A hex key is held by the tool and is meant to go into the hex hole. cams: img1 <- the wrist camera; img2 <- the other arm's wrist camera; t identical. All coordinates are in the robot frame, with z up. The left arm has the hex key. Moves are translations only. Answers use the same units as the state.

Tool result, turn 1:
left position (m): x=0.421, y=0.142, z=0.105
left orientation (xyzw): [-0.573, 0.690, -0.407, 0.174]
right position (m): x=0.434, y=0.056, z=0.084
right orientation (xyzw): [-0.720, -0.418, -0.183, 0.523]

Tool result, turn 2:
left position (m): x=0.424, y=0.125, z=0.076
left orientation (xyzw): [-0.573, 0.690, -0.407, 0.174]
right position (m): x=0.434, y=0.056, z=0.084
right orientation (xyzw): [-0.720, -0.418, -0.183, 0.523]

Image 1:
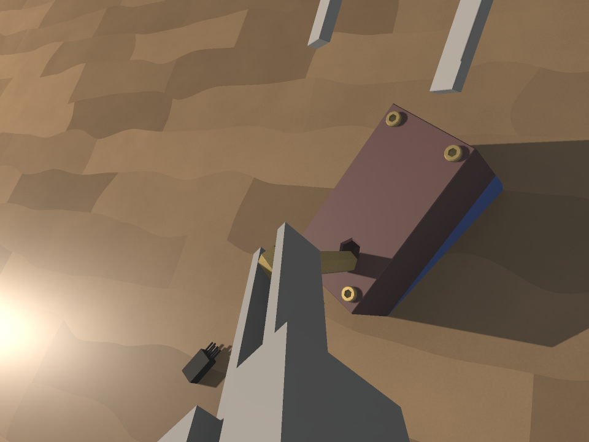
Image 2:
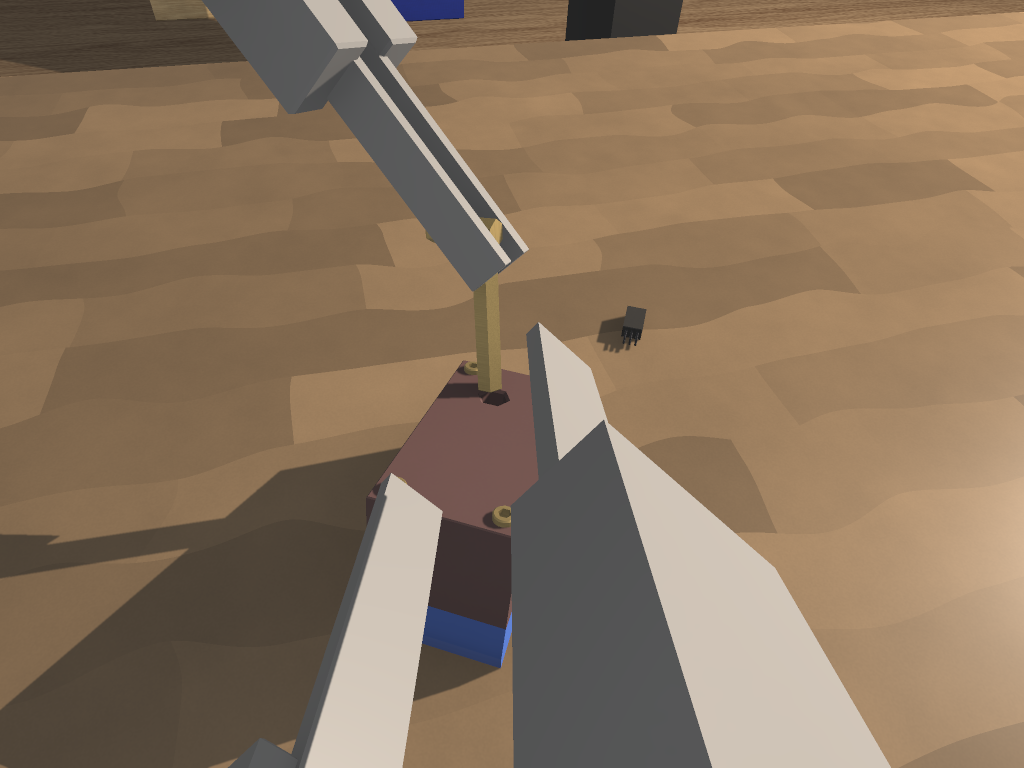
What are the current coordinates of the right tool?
x=0.434, y=0.056, z=0.084
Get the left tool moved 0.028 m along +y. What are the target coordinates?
x=0.424, y=0.153, z=0.076
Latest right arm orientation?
[-0.720, -0.418, -0.183, 0.523]
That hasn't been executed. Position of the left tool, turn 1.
x=0.421, y=0.142, z=0.105
